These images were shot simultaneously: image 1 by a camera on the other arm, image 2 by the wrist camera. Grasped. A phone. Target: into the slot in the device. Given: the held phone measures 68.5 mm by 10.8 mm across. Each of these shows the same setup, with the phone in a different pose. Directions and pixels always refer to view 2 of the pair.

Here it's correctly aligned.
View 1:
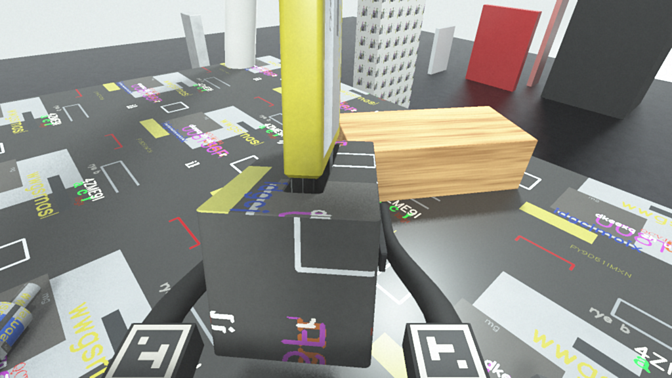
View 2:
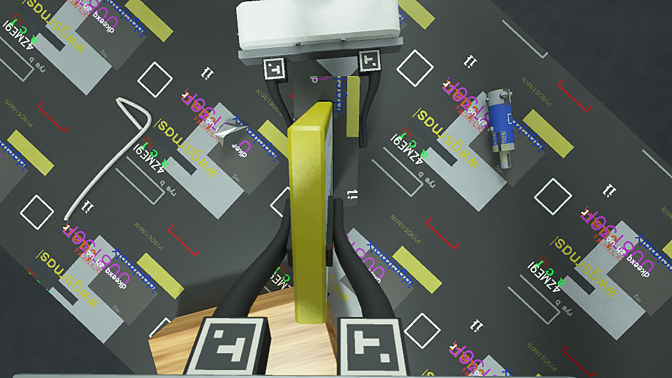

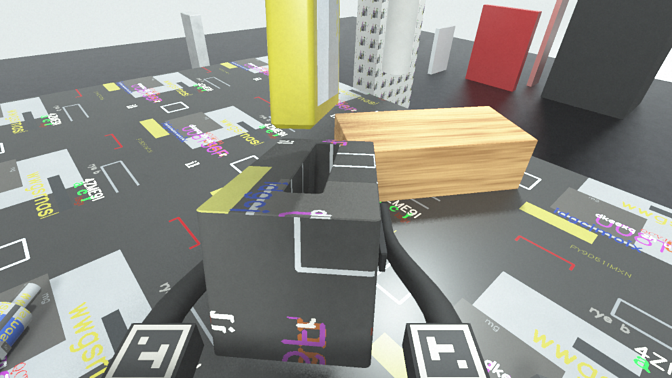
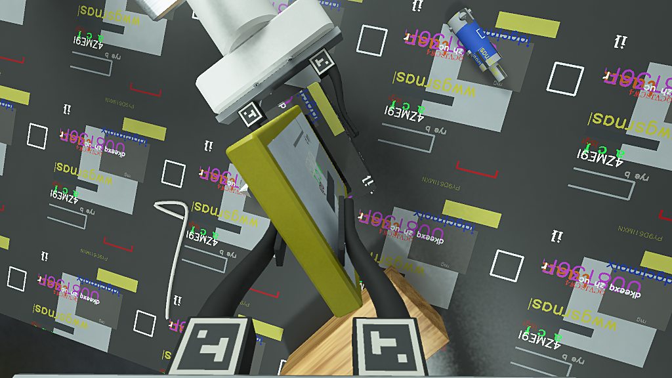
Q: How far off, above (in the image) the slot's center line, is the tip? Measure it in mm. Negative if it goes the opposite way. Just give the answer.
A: 8.3
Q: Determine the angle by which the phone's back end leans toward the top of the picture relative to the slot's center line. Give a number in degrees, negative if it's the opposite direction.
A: 0
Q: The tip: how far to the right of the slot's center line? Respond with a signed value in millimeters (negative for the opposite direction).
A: -4.5
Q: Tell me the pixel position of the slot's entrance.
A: [324, 157]
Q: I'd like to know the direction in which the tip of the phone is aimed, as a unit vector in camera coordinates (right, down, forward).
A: [-0.02, -0.30, 0.95]

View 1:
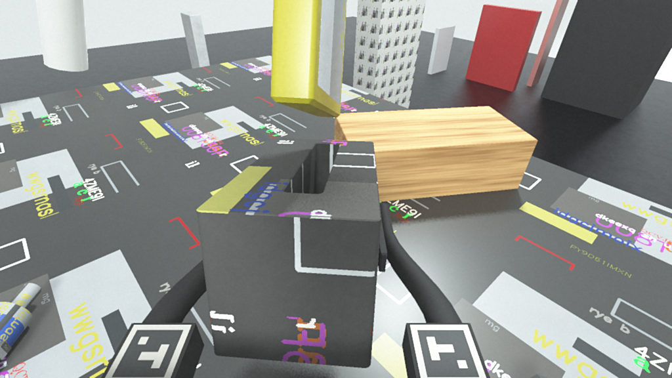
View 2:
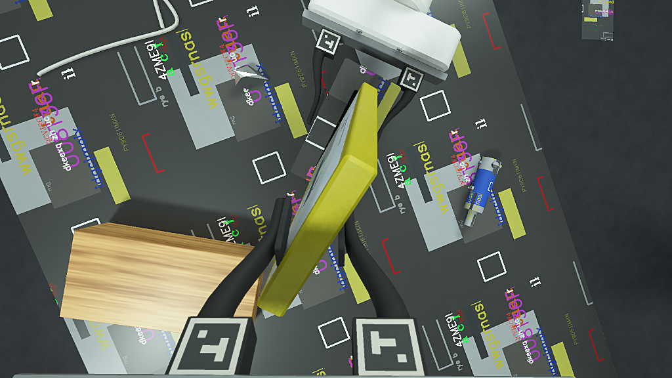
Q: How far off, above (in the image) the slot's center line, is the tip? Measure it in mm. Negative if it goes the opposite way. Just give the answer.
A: 6.4
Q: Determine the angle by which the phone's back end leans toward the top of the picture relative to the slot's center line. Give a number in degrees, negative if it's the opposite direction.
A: -8
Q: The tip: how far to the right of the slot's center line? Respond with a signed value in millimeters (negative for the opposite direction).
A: 3.6
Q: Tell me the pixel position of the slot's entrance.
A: [339, 135]
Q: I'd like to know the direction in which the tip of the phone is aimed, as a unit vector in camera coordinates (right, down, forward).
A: [0.11, -0.43, 0.90]

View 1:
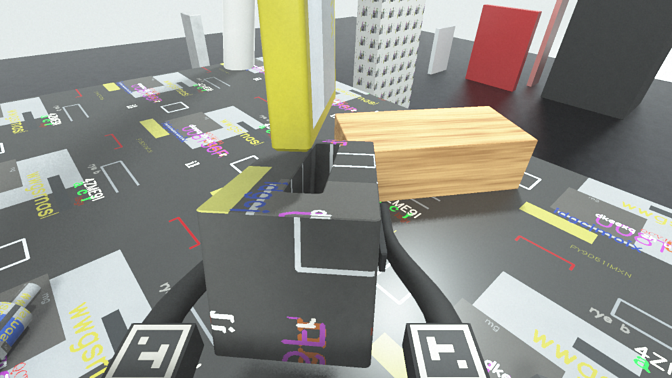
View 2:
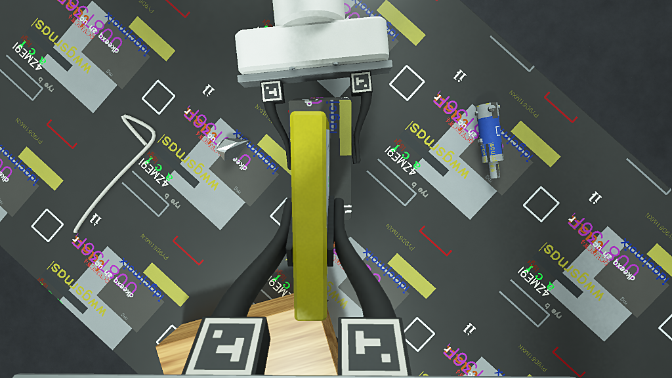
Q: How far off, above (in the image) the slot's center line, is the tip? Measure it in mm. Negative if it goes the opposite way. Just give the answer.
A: 2.4
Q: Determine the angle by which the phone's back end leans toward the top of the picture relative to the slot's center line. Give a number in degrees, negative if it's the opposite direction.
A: 7
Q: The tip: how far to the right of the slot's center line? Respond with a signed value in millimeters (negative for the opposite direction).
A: 2.1
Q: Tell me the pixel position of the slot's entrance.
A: [320, 168]
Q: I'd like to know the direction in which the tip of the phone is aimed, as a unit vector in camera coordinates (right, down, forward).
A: [-0.01, -0.17, 0.99]
